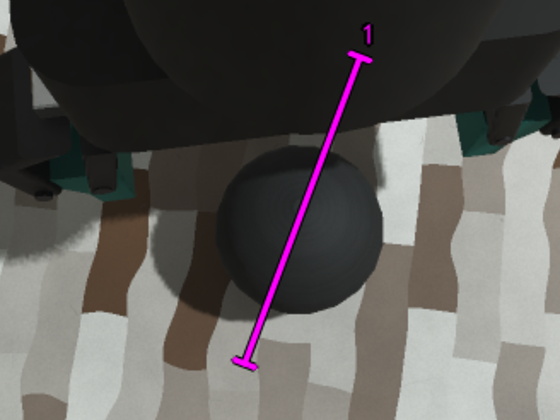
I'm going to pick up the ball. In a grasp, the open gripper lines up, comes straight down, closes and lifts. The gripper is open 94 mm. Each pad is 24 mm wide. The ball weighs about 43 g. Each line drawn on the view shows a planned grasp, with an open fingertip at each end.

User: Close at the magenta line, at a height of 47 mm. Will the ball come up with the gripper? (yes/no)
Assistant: no
